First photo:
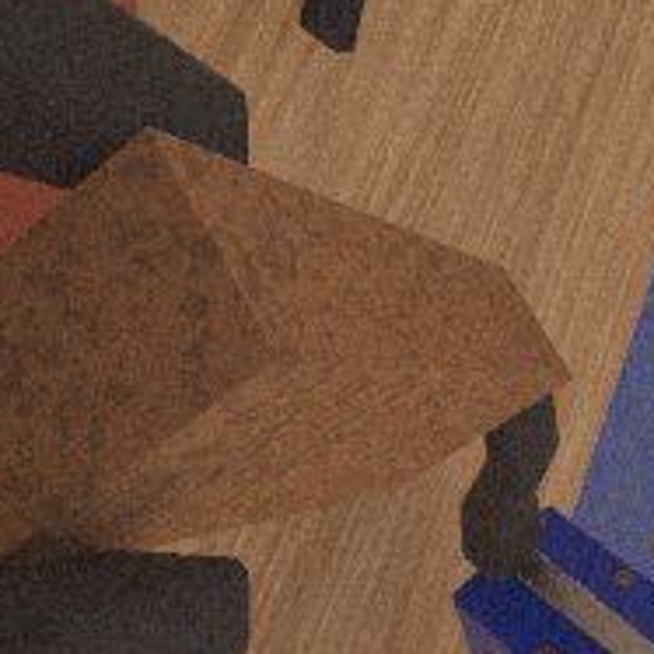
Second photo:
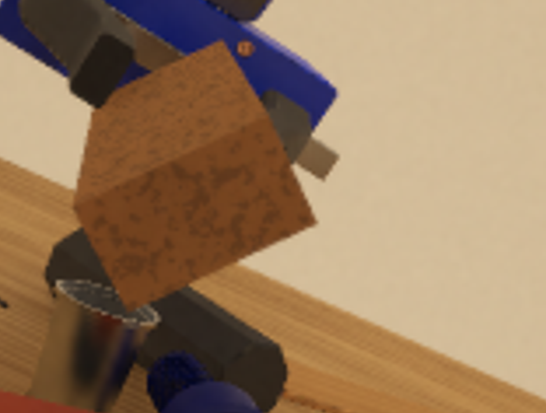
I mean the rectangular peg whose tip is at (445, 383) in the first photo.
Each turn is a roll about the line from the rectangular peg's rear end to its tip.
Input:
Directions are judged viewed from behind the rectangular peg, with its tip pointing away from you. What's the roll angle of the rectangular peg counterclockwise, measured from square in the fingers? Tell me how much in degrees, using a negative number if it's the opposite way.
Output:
+32
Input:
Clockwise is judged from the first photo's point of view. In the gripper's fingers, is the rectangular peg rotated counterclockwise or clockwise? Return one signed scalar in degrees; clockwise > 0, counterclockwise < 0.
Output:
-32
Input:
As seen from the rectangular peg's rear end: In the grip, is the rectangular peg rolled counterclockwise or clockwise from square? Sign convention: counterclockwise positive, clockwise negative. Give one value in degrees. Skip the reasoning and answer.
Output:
+32
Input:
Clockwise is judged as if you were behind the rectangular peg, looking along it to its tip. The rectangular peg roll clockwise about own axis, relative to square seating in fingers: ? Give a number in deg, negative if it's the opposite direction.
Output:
-32
